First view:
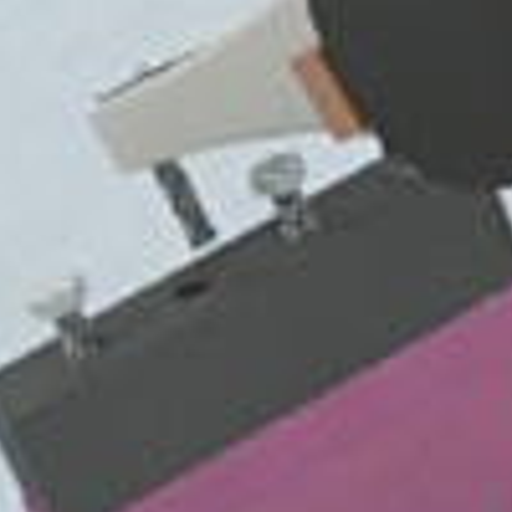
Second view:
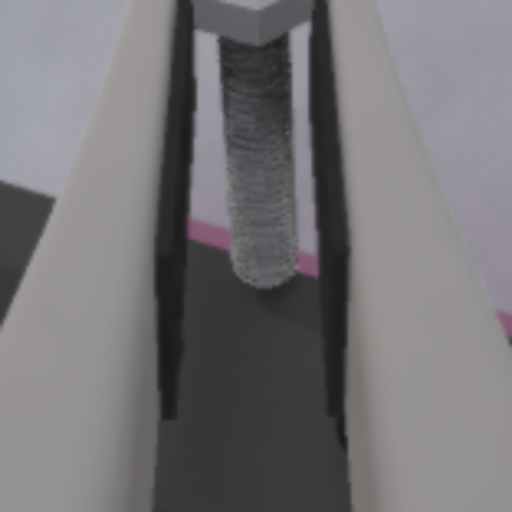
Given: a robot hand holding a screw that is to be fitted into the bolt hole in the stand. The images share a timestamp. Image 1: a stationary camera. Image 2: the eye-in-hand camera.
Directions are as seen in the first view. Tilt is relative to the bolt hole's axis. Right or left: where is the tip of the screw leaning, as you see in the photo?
right
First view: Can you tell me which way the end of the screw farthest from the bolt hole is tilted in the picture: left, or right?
Left
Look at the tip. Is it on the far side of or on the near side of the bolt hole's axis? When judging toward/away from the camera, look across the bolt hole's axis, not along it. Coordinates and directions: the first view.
far side
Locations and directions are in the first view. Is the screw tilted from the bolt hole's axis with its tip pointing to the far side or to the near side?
near side
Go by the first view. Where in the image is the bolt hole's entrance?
(192, 287)
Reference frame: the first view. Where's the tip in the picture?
(205, 242)
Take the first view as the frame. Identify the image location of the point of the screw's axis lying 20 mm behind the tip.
(154, 147)
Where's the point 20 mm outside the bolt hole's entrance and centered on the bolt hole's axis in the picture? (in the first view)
(148, 189)
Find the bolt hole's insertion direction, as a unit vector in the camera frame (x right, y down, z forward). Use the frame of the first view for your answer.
[0.36, 0.84, 0.41]
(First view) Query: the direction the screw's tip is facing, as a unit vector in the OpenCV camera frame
[0.44, 0.83, 0.35]
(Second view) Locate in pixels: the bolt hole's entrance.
(139, 345)
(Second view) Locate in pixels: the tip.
(265, 262)
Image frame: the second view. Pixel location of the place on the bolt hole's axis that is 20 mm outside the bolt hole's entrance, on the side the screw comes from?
(122, 199)
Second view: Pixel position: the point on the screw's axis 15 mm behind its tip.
(259, 141)
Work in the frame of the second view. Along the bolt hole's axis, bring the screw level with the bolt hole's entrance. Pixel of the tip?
(265, 279)
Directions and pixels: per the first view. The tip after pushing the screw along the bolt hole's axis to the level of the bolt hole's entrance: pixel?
(210, 254)
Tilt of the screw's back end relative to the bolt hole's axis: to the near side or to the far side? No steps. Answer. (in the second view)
far side
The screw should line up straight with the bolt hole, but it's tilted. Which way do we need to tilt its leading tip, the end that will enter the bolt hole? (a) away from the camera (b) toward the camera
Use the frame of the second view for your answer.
a
